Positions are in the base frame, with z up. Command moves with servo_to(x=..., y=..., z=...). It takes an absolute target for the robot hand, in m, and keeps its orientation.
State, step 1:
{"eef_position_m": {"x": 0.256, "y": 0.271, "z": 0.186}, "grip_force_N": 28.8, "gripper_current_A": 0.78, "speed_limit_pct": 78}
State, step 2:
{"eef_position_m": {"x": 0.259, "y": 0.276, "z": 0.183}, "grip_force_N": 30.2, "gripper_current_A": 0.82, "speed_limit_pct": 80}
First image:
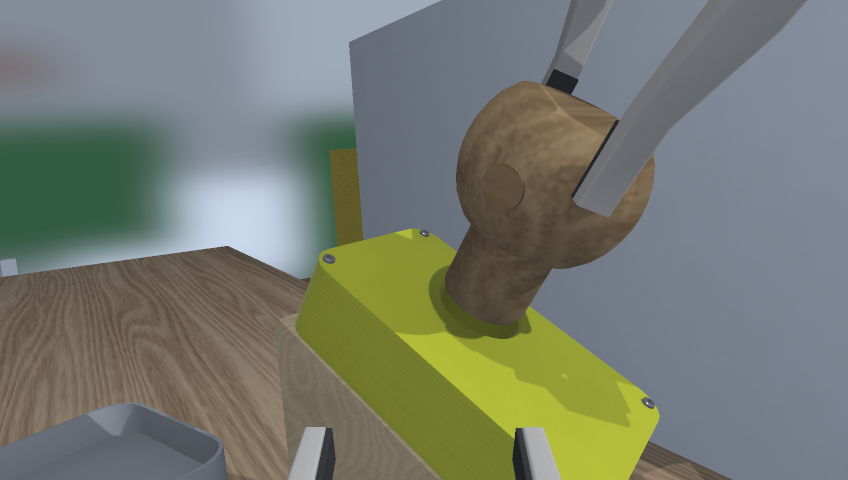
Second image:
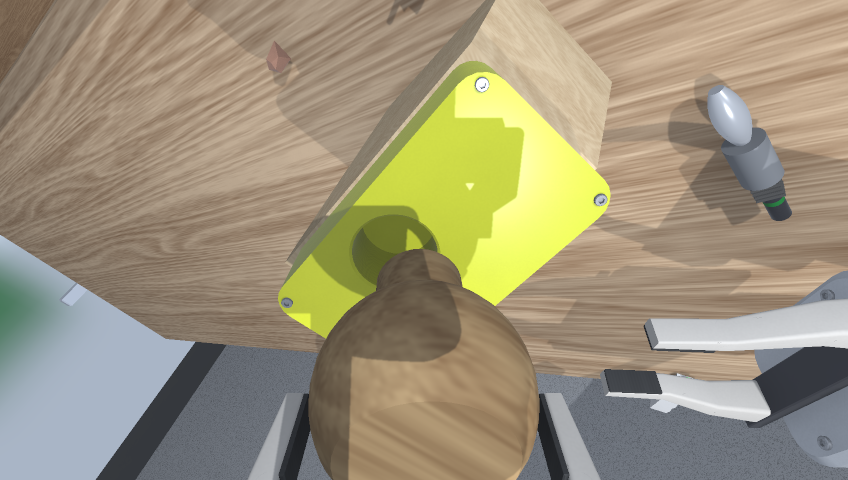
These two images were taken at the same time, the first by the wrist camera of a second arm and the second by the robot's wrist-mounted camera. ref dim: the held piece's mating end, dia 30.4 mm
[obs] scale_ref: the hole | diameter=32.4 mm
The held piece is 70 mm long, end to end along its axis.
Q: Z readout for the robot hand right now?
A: 0.183 m
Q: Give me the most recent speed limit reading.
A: 80%
